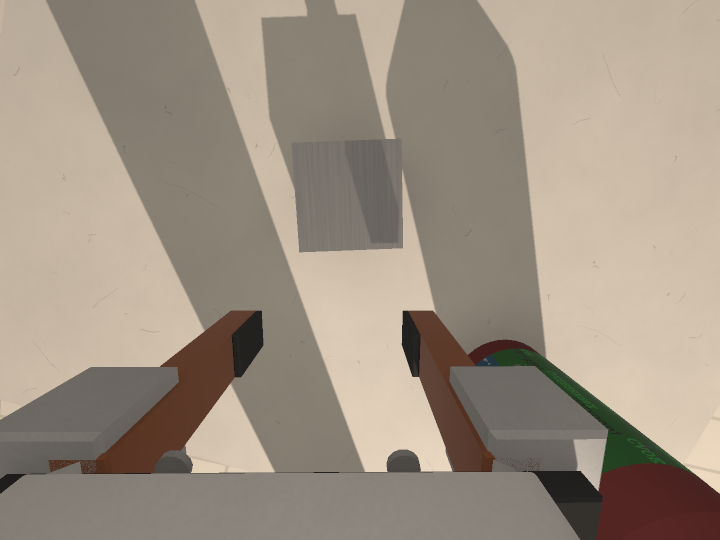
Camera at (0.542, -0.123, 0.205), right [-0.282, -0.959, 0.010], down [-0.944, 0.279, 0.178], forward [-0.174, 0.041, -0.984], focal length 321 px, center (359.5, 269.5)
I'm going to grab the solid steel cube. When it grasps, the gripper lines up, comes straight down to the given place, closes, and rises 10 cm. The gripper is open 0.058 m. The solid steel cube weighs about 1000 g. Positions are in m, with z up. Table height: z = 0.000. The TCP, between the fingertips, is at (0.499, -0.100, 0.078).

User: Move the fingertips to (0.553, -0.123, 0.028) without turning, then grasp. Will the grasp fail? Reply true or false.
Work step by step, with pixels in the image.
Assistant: Open fingertips: (296, 192) and (403, 192)
Their height above the table: 0.028 m
Way in: clear.
The fingers overlap it by 0.023 m from their tips.
Width at the pads: 0.050 m
Once gripped, the pads press on it head-on.
Weight: about 1000 g
Center of mass: (350, 199), 0.004 m horizontally from the middle of where it's gripped
The pads can hold that.
Answer: false

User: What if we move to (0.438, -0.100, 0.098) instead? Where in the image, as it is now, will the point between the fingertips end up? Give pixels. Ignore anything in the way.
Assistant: (375, 489)

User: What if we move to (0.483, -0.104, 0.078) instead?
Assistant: (353, 360)
